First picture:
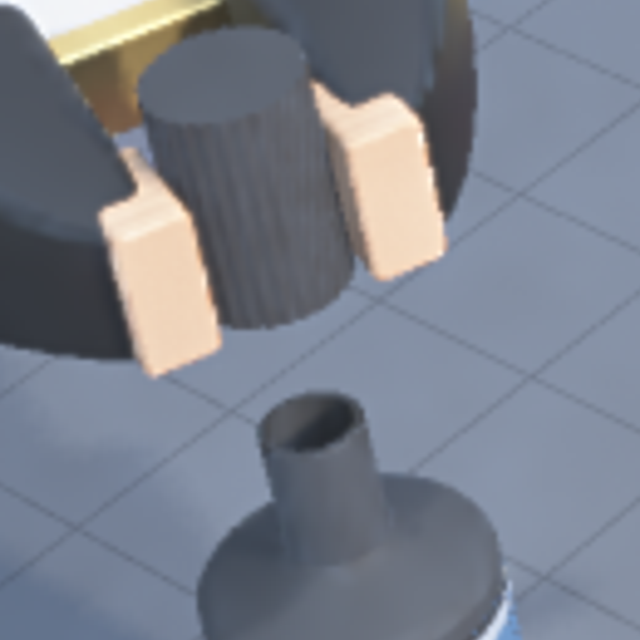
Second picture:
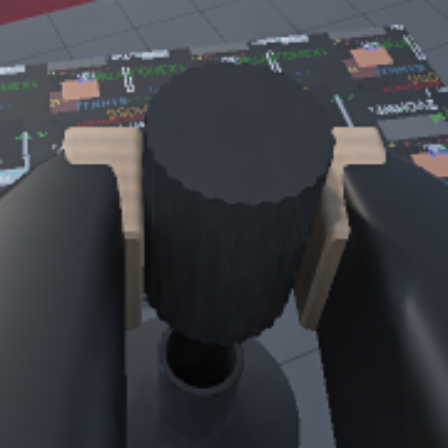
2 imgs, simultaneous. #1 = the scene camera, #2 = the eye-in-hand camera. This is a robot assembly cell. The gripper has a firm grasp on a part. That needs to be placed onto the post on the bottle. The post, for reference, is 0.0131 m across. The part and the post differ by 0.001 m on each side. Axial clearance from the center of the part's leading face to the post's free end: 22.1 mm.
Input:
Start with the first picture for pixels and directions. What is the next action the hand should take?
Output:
It's lined up and straight, so guide it straight on.
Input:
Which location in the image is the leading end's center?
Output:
[272, 278]
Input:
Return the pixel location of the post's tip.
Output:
[310, 423]
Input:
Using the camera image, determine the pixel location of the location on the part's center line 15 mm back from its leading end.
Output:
[246, 175]
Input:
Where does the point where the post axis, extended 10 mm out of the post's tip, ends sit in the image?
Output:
[293, 357]
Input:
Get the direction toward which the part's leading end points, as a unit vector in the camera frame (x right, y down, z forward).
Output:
[0.14, 0.81, 0.57]
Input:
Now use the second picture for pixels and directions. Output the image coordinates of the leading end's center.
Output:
[214, 273]
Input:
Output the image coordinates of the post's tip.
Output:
[200, 352]
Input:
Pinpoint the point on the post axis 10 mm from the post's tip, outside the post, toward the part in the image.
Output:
[205, 321]
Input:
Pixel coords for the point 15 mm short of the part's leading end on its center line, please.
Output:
[225, 206]
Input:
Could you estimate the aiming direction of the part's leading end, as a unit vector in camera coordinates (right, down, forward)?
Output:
[0.00, 0.71, 0.70]
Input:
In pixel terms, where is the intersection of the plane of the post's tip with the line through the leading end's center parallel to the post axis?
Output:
[202, 349]
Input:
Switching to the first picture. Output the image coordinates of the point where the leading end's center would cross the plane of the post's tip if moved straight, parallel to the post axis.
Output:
[309, 426]
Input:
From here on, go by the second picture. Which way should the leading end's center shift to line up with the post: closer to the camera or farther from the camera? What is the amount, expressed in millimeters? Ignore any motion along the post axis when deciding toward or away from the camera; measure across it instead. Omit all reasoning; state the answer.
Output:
0.6 mm closer
